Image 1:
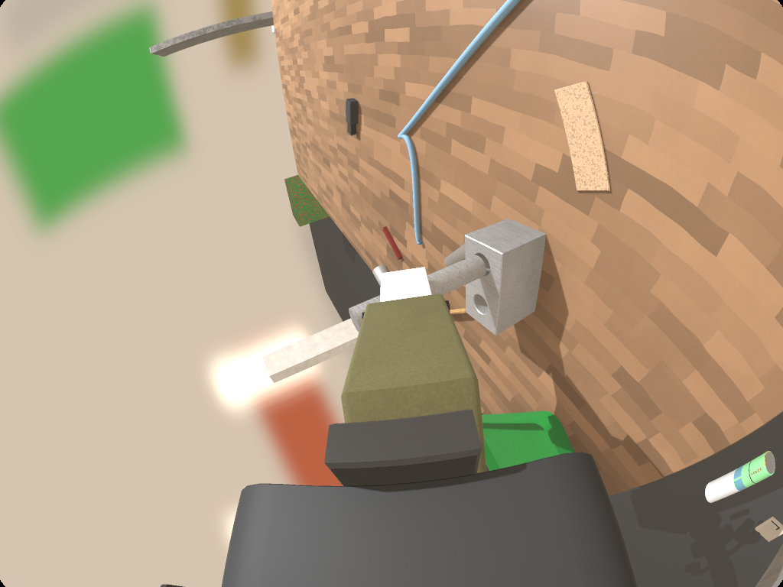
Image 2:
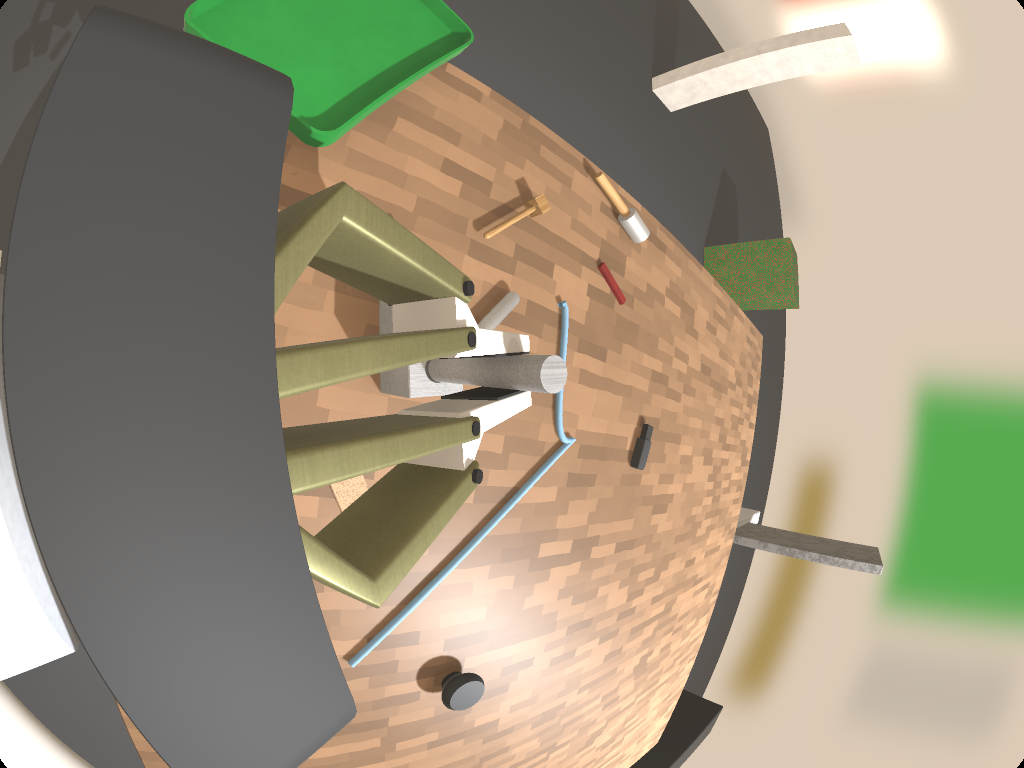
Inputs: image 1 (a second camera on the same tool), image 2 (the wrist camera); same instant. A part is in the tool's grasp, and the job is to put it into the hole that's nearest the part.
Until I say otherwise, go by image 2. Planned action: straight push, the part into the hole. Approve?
Yes. It's lined up and straight, so guide it straight in.
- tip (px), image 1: (478, 266)
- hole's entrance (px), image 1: (481, 264)
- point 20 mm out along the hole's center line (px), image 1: (456, 275)
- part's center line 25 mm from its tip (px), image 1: (446, 280)
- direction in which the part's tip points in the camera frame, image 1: [0.87, -0.37, 0.32]
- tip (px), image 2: (440, 368)
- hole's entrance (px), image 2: (437, 368)
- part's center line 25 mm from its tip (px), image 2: (465, 369)
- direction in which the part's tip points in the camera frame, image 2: [-0.64, -0.06, 0.77]
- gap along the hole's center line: 0.27 cm
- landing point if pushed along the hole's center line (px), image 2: (437, 368)
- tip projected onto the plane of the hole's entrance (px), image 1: (481, 264)
